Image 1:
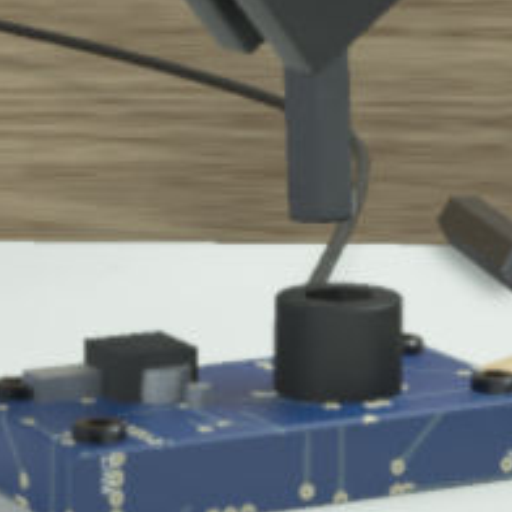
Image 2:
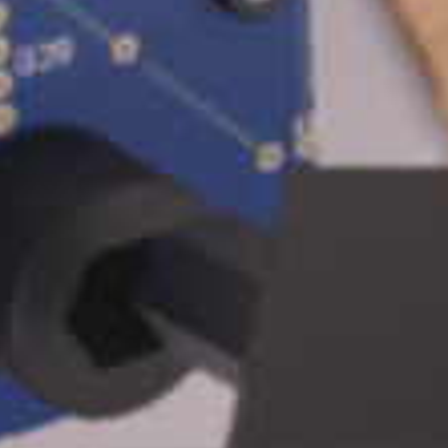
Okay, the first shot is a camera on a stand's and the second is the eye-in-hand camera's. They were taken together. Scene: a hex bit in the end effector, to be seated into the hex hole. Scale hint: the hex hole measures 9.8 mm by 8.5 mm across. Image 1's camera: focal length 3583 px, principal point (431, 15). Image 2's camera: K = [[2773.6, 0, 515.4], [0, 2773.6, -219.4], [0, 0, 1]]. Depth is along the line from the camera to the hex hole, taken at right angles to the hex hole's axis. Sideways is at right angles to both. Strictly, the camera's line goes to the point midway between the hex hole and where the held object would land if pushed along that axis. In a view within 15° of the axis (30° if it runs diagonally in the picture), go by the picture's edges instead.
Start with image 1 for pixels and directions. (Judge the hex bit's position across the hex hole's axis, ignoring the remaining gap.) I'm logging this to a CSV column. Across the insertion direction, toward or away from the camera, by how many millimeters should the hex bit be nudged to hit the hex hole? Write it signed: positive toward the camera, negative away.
4.4
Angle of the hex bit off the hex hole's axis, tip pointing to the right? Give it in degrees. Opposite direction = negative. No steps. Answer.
2.7
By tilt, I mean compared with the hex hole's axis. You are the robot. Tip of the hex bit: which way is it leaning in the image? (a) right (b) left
a
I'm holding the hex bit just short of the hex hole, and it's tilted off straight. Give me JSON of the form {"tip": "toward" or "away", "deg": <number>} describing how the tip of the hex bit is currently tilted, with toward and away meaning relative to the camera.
{"tip": "toward", "deg": 3.2}
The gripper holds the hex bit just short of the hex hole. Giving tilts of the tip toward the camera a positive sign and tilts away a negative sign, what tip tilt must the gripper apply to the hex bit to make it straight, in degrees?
-3.2°
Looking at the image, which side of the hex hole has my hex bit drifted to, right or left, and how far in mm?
Left, 2.4 mm
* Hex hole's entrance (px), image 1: (339, 294)
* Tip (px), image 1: (321, 219)
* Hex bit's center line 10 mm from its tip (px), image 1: (319, 142)
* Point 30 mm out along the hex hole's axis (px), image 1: (342, 63)
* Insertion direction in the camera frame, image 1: [-0.02, 0.99, 0.13]
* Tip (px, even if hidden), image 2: (198, 279)
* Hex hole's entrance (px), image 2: (128, 302)
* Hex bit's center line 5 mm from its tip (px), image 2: (241, 302)
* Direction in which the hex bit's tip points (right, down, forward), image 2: [-0.60, -0.14, 0.78]
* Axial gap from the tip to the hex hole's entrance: 8.9 mm
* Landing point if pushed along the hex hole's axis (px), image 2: (125, 232)
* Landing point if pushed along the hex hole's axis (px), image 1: (320, 287)
